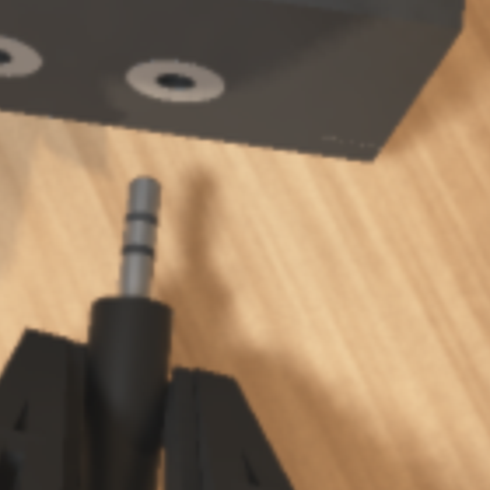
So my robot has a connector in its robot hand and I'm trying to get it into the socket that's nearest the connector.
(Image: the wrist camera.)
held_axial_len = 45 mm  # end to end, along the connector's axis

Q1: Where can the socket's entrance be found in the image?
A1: (175, 81)
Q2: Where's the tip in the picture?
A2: (145, 180)
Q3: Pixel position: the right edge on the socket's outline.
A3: (196, 84)
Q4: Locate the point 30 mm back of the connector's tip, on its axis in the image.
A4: (116, 467)
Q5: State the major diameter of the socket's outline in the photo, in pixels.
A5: 41 px
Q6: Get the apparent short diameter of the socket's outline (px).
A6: 16 px
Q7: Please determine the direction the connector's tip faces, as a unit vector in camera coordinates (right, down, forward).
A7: [0.09, -0.90, 0.42]
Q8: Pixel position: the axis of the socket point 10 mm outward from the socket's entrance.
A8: (165, 173)
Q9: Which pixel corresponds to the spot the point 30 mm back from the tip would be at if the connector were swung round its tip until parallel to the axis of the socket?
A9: (111, 471)
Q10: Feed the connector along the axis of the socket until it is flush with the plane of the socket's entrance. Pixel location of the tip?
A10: (155, 102)
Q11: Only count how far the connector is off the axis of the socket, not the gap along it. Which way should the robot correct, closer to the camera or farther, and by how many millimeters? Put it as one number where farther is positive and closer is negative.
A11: -6.1 mm
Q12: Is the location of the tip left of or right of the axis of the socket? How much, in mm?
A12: Left, 1.8 mm
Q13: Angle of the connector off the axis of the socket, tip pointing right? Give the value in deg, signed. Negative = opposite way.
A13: -1
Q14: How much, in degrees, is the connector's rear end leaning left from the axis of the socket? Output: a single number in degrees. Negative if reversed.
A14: -1
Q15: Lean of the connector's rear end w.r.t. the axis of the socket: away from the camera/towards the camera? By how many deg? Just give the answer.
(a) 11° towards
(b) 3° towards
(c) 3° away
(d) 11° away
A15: b
